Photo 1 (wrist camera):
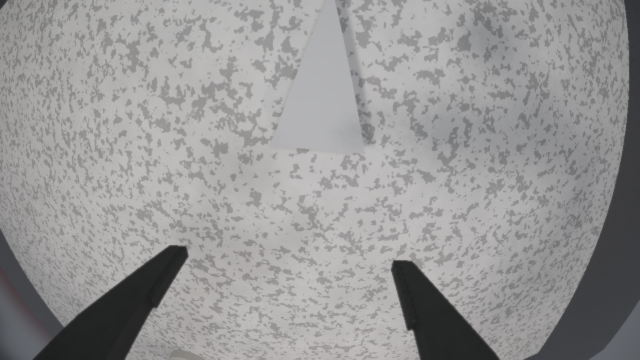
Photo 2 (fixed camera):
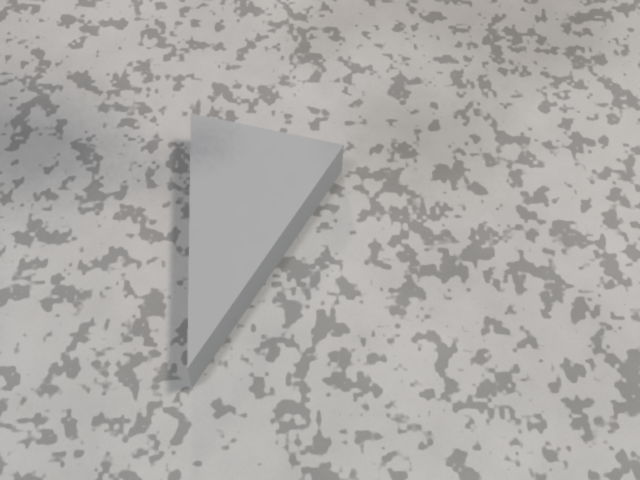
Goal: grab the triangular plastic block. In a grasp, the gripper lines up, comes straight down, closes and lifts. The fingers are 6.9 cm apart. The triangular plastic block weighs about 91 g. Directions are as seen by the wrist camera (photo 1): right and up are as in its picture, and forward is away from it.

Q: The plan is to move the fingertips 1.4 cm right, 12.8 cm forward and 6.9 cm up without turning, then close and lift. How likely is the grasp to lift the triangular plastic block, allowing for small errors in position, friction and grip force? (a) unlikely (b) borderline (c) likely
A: b

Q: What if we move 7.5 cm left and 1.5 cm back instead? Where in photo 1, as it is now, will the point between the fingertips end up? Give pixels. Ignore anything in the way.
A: [81, 252]

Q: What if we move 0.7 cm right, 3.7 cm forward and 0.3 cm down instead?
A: [312, 244]

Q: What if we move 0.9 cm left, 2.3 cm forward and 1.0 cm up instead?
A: [268, 220]

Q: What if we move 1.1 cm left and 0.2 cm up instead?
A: [251, 254]
